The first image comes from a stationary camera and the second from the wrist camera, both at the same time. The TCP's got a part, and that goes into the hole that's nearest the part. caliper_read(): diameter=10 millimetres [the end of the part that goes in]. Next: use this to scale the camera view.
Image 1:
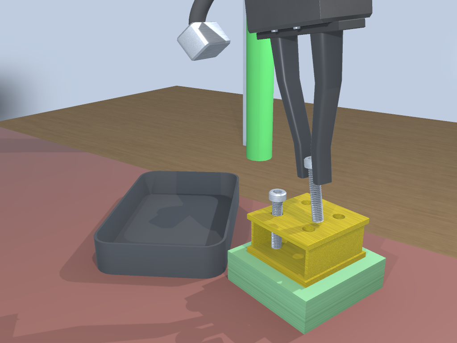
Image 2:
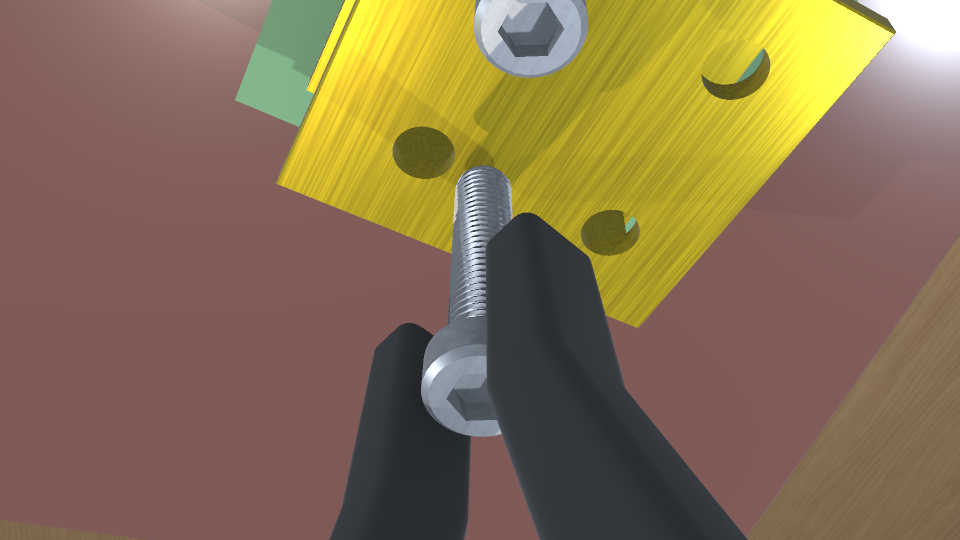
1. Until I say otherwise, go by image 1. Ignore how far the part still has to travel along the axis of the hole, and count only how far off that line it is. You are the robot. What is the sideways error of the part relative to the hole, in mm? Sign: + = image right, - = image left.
+7.2 mm
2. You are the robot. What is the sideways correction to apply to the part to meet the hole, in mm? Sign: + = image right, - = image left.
-7.2 mm
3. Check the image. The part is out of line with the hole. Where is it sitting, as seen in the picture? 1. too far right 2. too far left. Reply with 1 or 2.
1
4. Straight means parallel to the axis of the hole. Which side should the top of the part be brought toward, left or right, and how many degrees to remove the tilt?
Right, 7°
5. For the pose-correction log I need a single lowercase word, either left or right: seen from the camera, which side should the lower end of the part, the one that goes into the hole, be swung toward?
left
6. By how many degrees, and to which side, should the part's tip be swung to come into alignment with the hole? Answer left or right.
7 degrees, left
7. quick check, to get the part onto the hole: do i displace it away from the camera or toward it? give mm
toward the camera, 9.1 mm
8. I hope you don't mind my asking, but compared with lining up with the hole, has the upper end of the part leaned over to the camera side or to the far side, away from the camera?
Far side
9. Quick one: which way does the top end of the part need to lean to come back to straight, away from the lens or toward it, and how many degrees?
Toward the lens, 3°
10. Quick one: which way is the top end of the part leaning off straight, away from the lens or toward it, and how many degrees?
Away from the lens, 3°
